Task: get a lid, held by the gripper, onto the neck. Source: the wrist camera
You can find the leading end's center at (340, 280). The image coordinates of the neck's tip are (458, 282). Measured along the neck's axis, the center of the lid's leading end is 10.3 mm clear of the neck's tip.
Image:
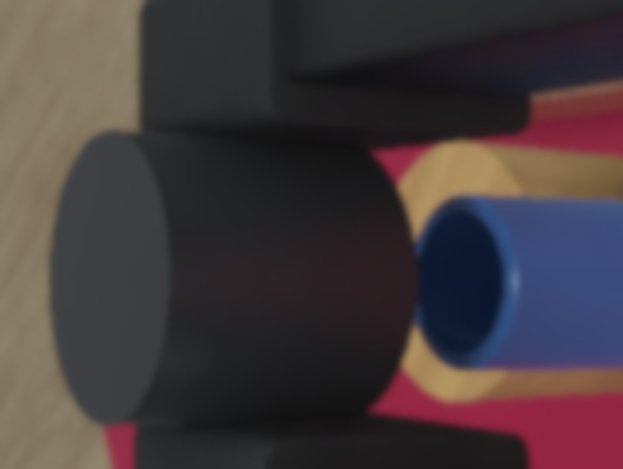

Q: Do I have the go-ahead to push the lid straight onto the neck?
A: Yes. It's lined up and straight, so push it straight on.
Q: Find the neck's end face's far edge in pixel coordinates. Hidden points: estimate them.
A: (407, 281)
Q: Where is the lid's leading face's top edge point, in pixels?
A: (341, 143)
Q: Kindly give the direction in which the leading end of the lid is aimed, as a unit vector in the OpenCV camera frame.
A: [0.92, 0.03, 0.40]
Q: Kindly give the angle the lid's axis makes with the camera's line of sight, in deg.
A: 57.6°
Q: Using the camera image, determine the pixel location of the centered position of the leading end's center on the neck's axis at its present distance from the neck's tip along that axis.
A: (339, 280)
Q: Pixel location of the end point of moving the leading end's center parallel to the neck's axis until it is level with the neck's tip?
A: (459, 282)
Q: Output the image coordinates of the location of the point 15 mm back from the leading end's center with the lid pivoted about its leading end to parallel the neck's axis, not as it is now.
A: (149, 278)
